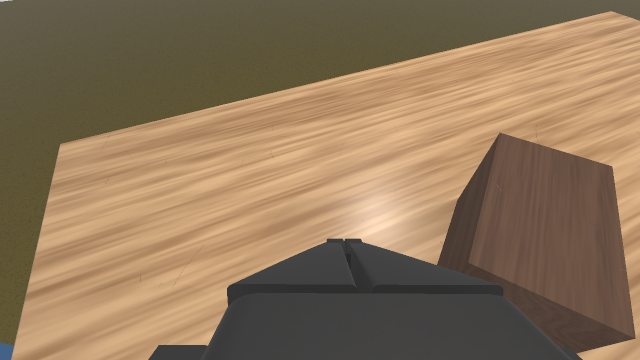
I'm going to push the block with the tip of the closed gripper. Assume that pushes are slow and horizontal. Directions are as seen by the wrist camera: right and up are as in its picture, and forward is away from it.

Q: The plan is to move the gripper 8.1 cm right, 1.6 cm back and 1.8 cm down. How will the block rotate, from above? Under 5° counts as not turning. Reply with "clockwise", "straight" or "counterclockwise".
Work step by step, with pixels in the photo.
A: The push goes from [343, 256] to [548, 312].
In the photo, it goes mostly right.
The center of mass is at [512, 242]. Projected to the push's height, it's at [524, 231].
The push's line passes below the center of mass.
Pushing right, below the center of mass, turns it counterclockwise.
Answer: counterclockwise

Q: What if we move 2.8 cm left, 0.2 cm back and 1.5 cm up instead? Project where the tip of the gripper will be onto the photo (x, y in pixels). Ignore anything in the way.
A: [282, 223]

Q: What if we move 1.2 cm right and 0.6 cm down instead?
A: [370, 270]
